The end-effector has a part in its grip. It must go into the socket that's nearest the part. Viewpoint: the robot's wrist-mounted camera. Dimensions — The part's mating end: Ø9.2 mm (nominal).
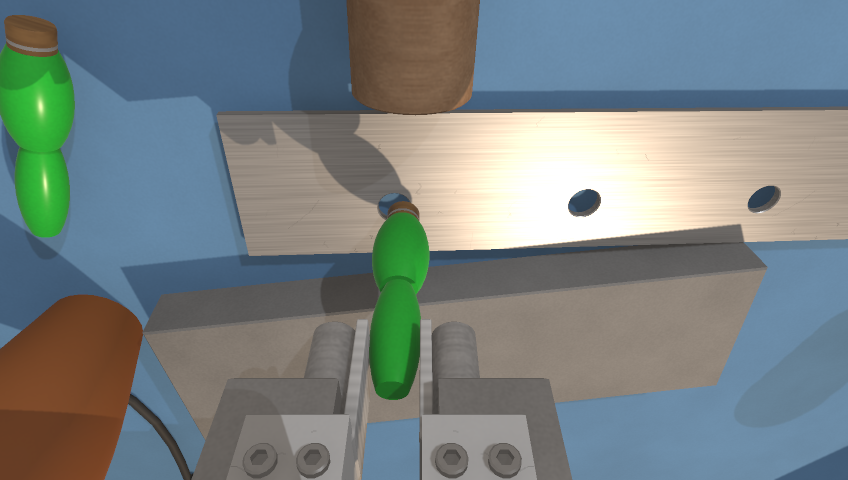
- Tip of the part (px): (403, 213)
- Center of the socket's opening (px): (394, 207)
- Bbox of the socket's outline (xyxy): [378, 193, 410, 221]
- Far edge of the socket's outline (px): (395, 221)
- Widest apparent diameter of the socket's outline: 32 px
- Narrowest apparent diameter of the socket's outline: 27 px
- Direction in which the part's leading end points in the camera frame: [0.01, -0.66, 0.75]
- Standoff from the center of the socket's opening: 0.33 cm
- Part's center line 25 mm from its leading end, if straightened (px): (407, 268)
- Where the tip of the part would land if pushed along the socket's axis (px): (403, 207)
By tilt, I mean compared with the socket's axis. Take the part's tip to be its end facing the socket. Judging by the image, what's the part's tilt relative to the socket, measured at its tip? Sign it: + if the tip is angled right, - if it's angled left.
5°
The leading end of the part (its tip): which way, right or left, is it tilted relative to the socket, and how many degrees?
Right, 5°
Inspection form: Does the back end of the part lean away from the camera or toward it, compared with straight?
The back end leans 5° away from the camera.
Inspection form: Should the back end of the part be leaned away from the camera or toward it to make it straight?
The back end should be leaned 5° toward the camera.
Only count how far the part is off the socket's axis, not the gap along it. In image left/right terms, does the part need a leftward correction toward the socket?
Yes
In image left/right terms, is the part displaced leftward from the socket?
No
